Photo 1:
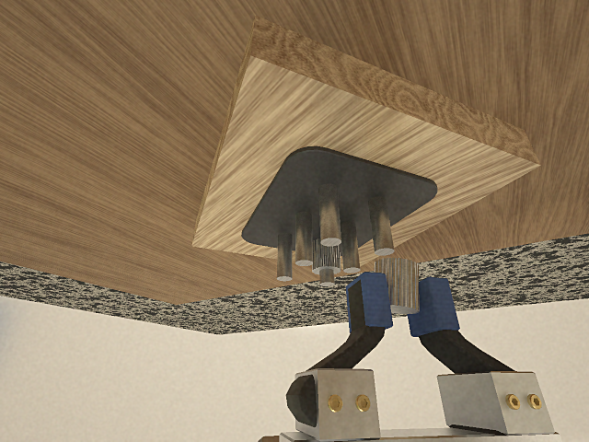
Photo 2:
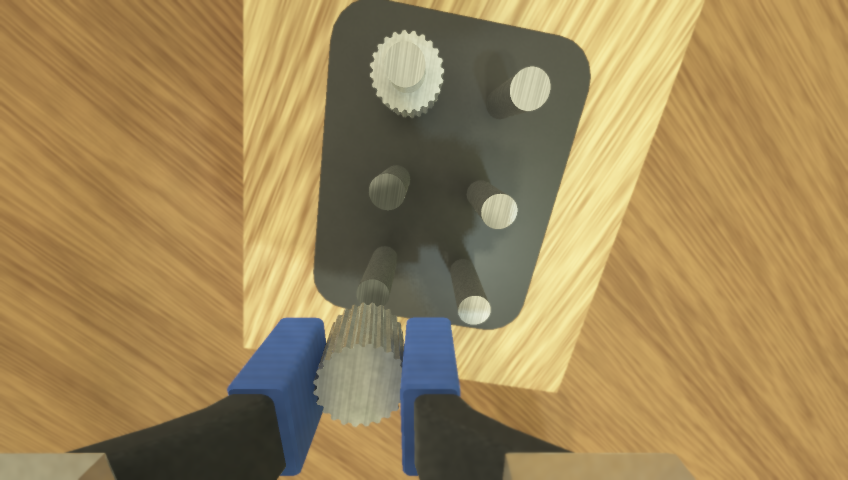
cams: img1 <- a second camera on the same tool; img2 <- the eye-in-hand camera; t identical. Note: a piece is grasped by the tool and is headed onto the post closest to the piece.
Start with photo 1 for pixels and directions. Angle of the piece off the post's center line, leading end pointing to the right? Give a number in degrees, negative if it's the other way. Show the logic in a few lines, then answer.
Leading end at (395, 264)
10 mm back along its center line: (395, 289)
If it were straight, that would be at (399, 288)
The difference has a component of 4.3 px to the left
At about 2.68 px/mm, that's 4.3 / 2.68 = 1.6 mm
Its tail end leans asin(1.6 / 10) = 9° that way, so its leading end points to the right
=> 9
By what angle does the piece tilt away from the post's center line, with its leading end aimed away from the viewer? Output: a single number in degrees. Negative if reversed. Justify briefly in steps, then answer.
If it were straight, the piece would be seen about 71° from end-on
It's seen about 72° from end-on
Its tail end leans 72 - 71 = 1° away from the viewer, so its leading end points toward the viewer
=> -1
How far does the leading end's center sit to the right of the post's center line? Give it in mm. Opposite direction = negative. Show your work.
Leading end at (395, 264), post at (384, 252)
Gap along the axis ≈ 8.1 mm
Pushed straight on, it lands at (393, 246)
Its miss has a component of 9.4 px to the right
Scale that way ≈ 2.44 px/mm
Offset = 9.4 / 2.44 = 3.9 mm
=> 3.9
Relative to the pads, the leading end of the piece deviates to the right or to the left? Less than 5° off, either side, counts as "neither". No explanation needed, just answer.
right
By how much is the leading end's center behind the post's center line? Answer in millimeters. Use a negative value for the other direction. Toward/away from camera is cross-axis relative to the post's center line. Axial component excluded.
-5.4
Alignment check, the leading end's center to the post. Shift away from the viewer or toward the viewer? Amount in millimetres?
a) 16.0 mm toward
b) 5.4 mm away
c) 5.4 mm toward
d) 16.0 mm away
b
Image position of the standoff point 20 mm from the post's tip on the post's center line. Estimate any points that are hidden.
(391, 297)
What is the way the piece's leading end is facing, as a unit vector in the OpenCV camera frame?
[0.15, -0.90, 0.41]
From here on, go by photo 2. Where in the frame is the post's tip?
(372, 294)
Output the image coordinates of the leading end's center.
(366, 336)
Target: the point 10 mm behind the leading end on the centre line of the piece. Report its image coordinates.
(364, 360)
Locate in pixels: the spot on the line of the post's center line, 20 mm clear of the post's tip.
(356, 343)
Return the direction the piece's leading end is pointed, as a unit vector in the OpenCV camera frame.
[-0.13, -0.21, 0.97]
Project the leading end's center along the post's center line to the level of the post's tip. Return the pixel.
(372, 317)
